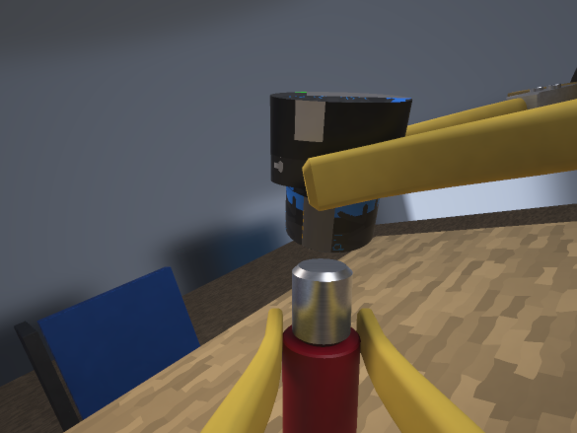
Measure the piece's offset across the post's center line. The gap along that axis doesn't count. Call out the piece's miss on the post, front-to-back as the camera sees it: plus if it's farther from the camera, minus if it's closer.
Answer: +6 mm
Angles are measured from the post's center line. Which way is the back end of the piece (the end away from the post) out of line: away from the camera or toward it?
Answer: Toward it
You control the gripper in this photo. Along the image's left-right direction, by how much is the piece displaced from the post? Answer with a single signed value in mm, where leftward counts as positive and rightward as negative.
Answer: -2 mm
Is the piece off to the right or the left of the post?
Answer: It's off to the right.
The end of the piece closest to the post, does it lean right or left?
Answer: It leans left.
